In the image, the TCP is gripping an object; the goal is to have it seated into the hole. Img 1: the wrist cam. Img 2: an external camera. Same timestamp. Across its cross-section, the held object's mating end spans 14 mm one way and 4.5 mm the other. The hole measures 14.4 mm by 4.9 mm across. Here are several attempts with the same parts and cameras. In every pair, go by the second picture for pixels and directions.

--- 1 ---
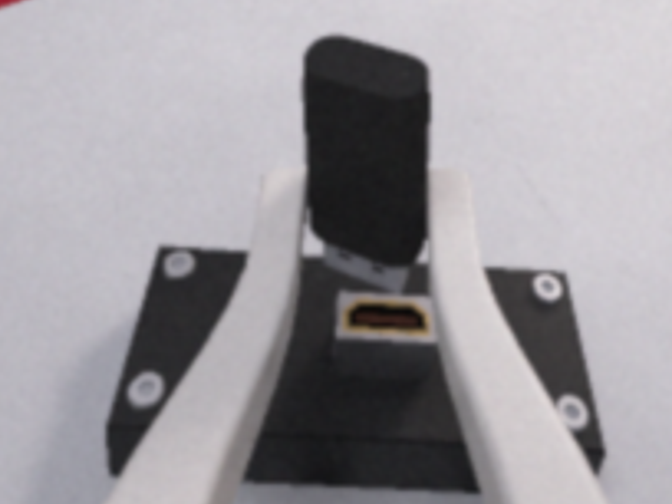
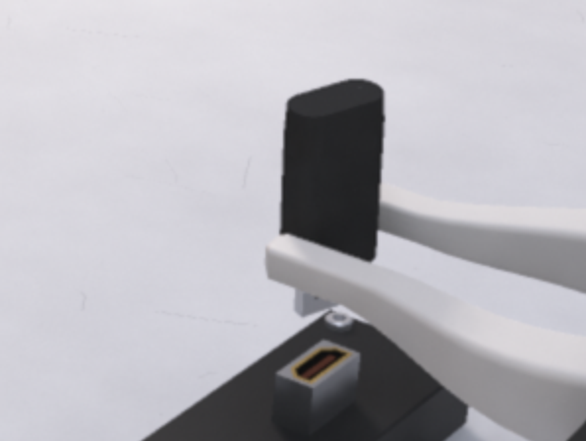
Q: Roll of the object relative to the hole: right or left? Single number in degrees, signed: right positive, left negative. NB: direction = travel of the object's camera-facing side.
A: -23

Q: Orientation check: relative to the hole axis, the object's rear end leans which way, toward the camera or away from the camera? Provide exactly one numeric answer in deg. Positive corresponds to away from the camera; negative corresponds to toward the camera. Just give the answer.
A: -5

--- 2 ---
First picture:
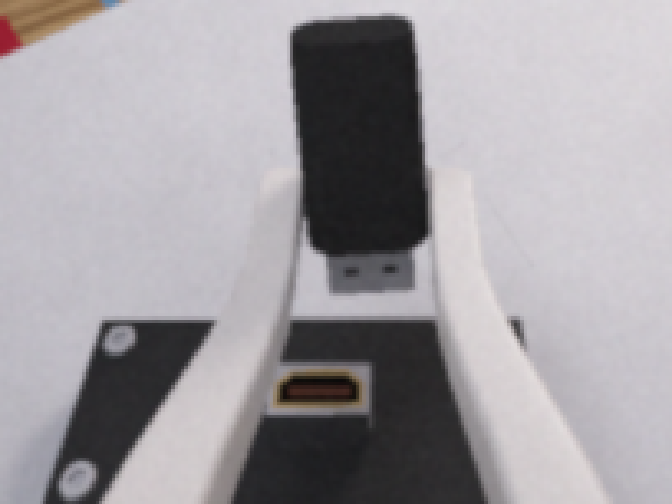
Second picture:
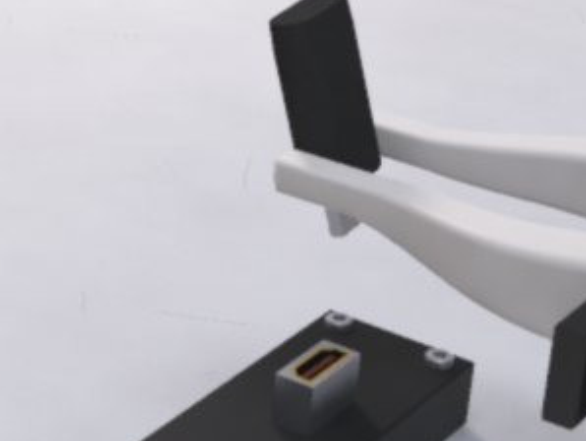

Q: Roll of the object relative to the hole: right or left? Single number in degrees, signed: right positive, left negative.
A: 0

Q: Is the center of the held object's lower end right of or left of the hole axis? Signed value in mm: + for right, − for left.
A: +3.6

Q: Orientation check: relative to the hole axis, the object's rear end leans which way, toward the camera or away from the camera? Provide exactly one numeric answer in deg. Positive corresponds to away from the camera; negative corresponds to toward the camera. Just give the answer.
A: +4
